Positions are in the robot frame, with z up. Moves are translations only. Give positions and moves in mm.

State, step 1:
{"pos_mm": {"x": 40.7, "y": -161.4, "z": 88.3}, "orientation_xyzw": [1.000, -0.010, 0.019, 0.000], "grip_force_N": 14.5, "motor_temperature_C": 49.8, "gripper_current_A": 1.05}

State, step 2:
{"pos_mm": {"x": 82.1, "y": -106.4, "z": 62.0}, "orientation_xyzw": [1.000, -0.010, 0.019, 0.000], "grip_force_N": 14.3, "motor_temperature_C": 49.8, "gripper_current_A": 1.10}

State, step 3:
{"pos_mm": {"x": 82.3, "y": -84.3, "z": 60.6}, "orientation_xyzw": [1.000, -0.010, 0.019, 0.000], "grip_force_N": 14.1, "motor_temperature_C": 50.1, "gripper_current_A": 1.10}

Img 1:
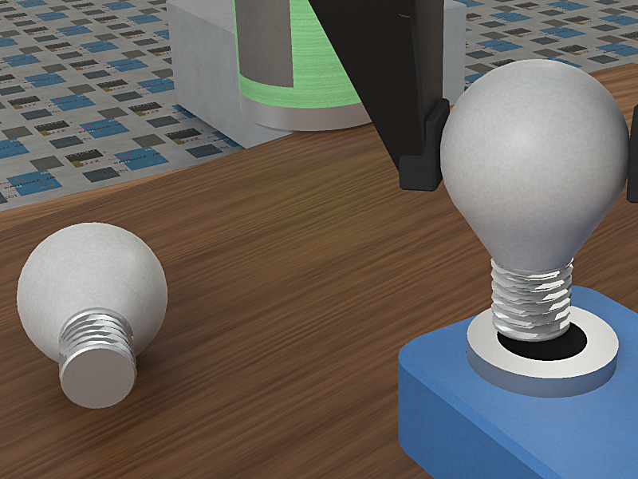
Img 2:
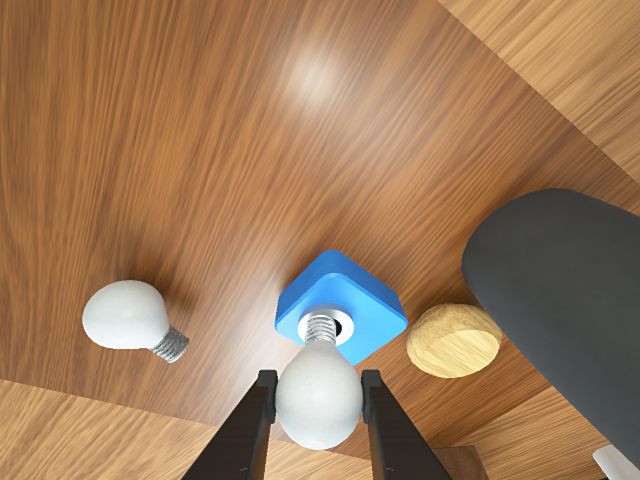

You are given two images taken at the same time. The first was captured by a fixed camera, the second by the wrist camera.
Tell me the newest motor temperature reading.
50.1 C
